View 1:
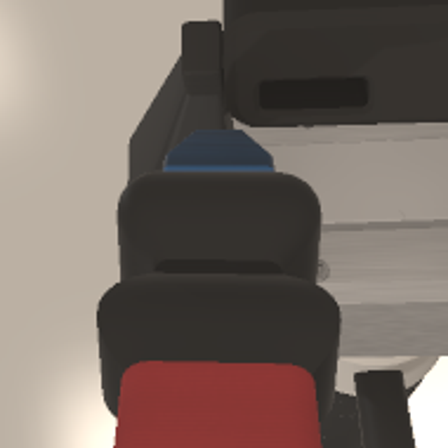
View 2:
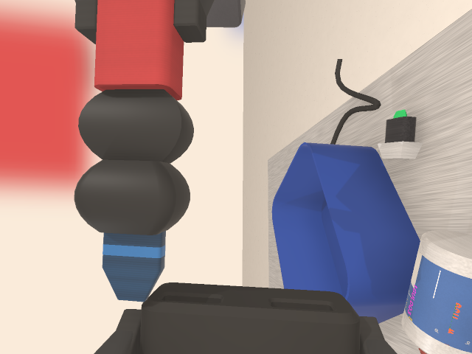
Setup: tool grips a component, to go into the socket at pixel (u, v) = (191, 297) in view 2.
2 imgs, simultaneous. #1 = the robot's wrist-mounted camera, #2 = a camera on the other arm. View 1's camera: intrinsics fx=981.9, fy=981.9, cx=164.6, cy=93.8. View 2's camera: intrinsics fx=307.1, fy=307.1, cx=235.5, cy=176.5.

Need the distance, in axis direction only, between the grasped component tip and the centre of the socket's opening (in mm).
1 mm
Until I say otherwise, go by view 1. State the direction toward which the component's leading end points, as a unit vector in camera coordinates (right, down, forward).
[0.05, -0.50, 0.86]
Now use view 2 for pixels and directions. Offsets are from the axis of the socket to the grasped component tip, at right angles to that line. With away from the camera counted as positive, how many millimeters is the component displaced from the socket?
-2 mm
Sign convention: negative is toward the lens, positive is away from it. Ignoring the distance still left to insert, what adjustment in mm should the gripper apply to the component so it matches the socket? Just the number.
2
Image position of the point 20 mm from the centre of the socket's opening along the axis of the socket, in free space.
[193, 235]
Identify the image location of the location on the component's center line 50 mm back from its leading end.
[138, 135]
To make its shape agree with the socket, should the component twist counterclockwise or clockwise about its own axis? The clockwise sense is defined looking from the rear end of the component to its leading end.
counterclockwise
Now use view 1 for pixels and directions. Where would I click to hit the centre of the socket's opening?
[314, 96]
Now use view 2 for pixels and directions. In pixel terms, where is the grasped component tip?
[132, 299]
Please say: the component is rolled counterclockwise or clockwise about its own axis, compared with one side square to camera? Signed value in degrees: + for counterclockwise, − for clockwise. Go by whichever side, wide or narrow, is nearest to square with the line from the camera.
-25
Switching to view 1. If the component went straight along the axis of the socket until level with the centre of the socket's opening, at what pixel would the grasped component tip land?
[219, 132]
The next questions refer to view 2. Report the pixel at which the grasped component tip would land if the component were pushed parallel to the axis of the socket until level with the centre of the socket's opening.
[132, 302]
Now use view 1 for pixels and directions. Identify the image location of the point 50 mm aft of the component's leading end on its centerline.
[217, 336]
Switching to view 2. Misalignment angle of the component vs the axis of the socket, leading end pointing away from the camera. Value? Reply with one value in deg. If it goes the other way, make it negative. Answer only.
0
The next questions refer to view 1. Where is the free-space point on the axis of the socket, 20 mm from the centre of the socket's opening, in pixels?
[324, 161]
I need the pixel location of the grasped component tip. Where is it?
[219, 135]
